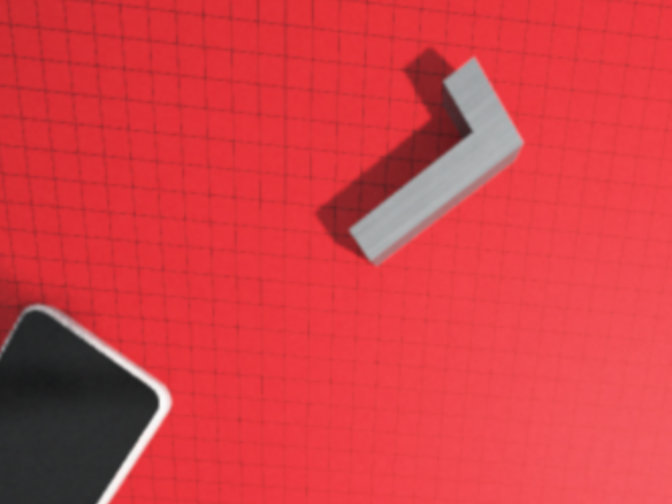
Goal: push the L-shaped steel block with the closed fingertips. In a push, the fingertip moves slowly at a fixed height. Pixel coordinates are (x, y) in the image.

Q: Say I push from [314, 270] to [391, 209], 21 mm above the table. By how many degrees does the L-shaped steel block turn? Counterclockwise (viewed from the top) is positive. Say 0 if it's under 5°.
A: 0
